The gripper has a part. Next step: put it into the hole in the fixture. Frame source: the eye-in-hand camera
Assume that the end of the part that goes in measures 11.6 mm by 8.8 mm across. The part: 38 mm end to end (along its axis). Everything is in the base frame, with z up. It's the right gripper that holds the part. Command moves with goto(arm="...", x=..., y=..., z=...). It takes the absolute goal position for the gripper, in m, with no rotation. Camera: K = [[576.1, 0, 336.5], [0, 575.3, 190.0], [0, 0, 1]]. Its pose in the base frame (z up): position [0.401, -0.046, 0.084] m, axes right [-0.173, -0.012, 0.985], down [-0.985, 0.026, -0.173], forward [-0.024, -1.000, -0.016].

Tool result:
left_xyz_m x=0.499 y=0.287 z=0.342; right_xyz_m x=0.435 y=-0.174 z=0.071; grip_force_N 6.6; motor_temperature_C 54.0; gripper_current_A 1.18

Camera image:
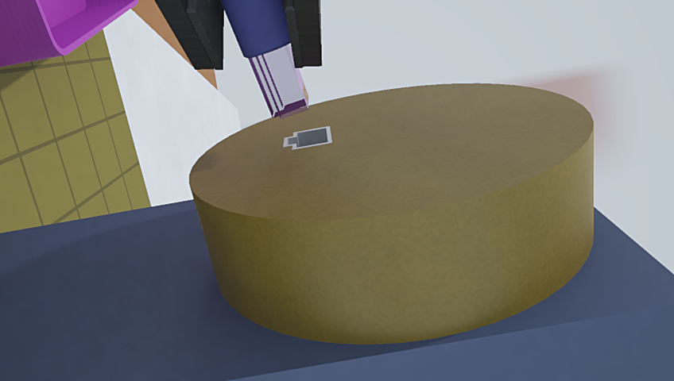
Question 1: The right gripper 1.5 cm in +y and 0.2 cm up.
goto(arm="right", x=0.435, y=-0.159, z=0.073)
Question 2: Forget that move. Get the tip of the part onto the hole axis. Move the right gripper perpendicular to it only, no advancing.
goto(arm="right", x=0.435, y=-0.174, z=0.073)
